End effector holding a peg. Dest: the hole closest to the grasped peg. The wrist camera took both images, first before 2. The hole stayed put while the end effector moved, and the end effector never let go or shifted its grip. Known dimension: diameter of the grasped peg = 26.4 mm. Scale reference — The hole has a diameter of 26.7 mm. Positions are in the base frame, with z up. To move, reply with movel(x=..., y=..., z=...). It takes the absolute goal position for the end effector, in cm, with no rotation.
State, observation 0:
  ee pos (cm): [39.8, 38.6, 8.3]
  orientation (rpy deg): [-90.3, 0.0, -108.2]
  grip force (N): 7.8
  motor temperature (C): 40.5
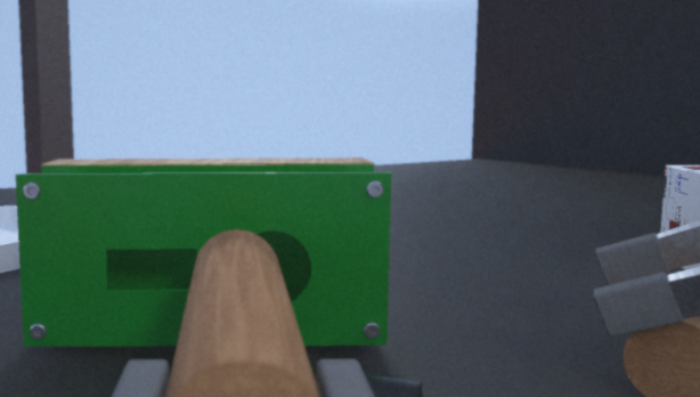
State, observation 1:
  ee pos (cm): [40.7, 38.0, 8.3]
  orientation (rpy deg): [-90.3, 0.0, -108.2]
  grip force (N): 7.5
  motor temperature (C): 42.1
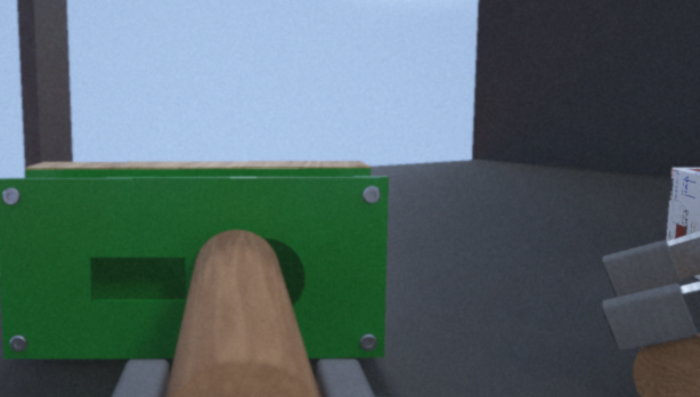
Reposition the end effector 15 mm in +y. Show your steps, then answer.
Now at [40.7, 38.0, 8.3]
Move by [0.0, 1.5, 0.0]
x: 40.7 + 0.0 = 40.7
y: 38.0 + 1.5 = 39.5
z: 8.3 + 0.0 = 8.3
Answer: movel(x=40.7, y=39.5, z=8.3)
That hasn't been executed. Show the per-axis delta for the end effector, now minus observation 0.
[0.9, -0.6, 0.0]
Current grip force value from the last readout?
7.5 N
